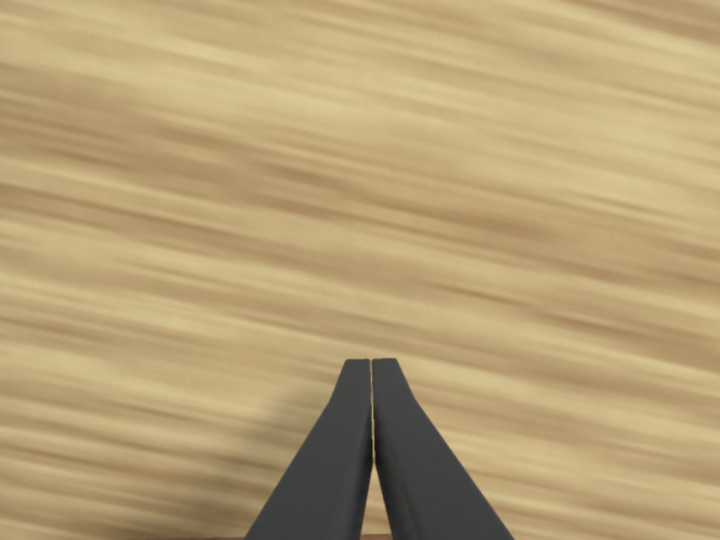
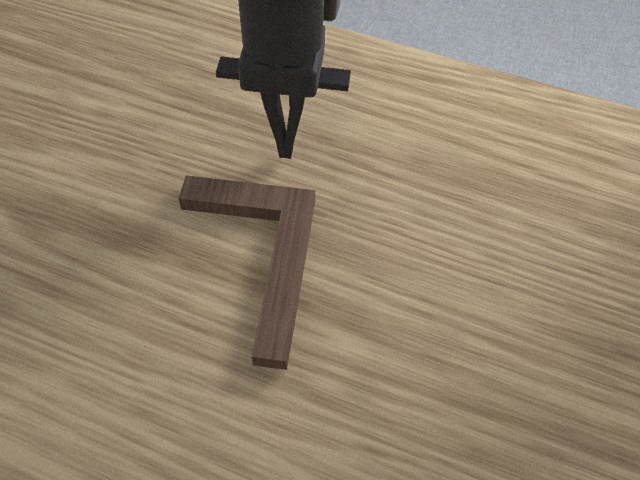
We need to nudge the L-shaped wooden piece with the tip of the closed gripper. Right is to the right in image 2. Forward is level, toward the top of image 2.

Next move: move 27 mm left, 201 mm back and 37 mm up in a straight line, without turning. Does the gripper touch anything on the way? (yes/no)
no
